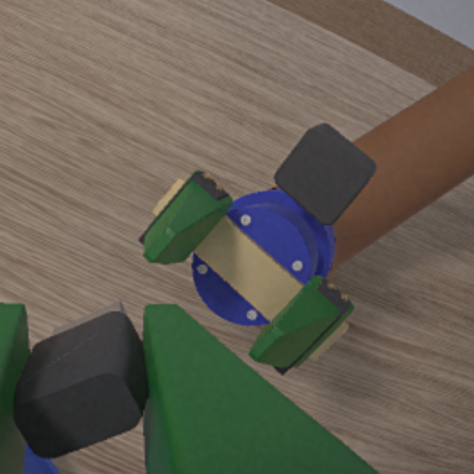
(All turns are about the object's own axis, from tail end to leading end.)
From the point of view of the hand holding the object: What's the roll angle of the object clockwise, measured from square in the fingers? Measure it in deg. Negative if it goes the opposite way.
-26
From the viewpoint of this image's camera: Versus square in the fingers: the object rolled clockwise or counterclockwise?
counterclockwise
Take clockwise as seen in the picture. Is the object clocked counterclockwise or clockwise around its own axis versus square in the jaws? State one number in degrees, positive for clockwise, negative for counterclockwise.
-26
